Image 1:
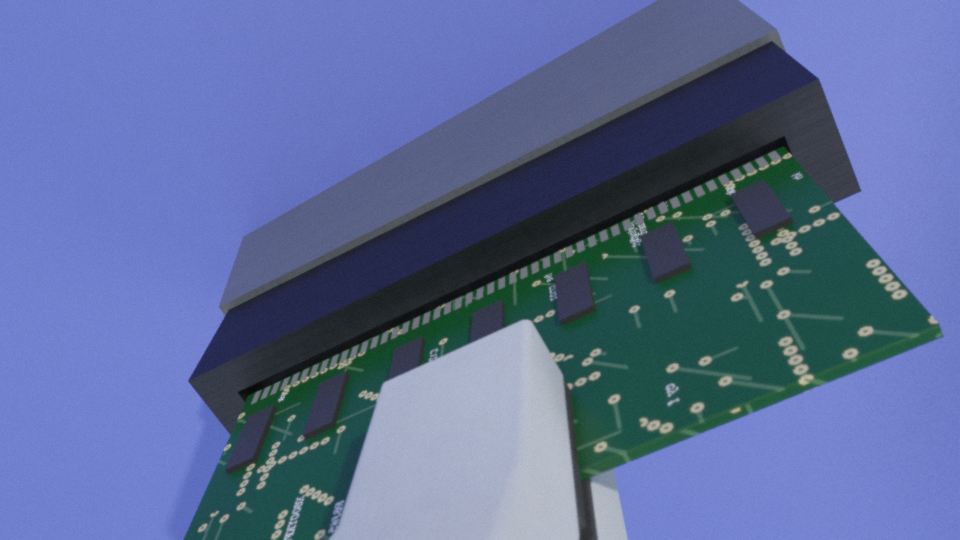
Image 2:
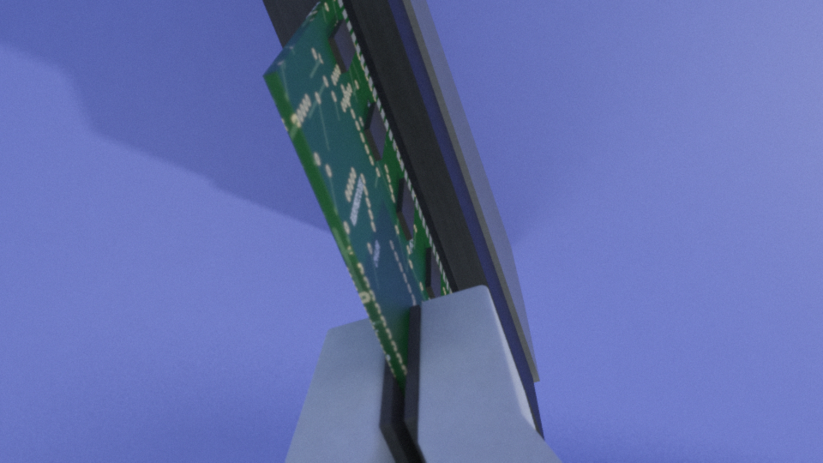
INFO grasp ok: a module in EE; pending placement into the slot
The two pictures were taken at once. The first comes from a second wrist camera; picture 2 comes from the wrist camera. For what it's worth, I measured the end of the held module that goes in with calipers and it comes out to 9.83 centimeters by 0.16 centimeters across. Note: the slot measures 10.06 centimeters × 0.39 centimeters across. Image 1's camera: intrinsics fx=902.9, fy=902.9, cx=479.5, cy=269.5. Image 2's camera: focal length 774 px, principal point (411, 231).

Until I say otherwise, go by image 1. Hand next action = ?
It's lined up and straight, so push it straight in.
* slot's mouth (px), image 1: (495, 283)
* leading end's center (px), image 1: (497, 283)
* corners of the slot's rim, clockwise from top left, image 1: (239, 391), (781, 136), (790, 158), (251, 407)
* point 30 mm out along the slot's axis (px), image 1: (492, 384)
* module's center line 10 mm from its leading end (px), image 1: (497, 313)
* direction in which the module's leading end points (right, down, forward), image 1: [0.02, -0.44, 0.90]
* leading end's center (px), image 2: (428, 240)
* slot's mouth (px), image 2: (428, 237)
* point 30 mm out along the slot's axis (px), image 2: (427, 323)
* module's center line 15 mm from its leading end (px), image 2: (427, 279)
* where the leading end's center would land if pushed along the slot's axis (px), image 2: (428, 239)
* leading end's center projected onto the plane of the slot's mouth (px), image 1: (497, 283)
